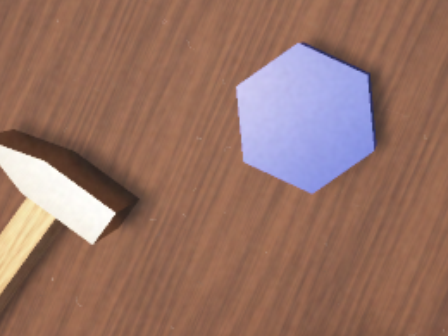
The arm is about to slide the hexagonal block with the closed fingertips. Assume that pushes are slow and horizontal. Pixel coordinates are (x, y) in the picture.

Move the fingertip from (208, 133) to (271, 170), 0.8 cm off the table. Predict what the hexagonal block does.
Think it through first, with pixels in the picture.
In the picture, it goes mostly right.
The center of mass is at (308, 116).
The push's line passes below the center of mass.
Pushing right, below the center of mass, turns it counterclockwise.
Answer: It slides, and turns counterclockwise by about 20° (seen from above).
